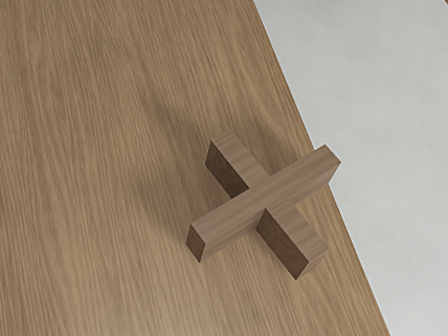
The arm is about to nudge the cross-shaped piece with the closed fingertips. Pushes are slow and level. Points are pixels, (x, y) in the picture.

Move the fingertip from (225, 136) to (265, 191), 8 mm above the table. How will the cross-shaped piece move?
It slides along with almost no turn.
